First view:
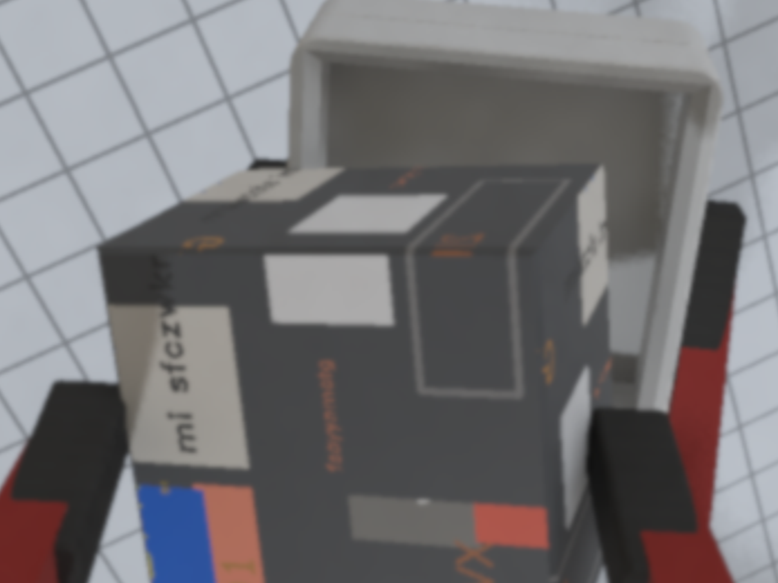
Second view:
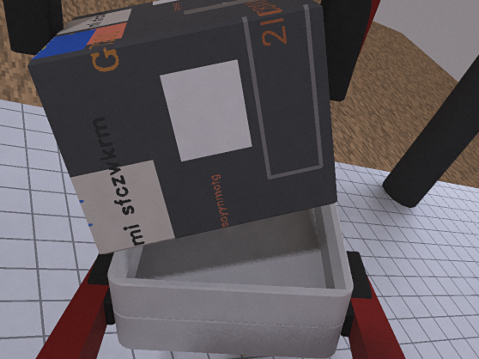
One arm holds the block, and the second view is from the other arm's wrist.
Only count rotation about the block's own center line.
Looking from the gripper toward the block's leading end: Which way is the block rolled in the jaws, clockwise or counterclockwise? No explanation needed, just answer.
Counterclockwise
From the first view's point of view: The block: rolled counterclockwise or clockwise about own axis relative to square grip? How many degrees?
Counterclockwise, 8.5°
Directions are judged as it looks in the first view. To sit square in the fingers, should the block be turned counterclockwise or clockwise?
Clockwise
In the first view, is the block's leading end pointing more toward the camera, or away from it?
Away
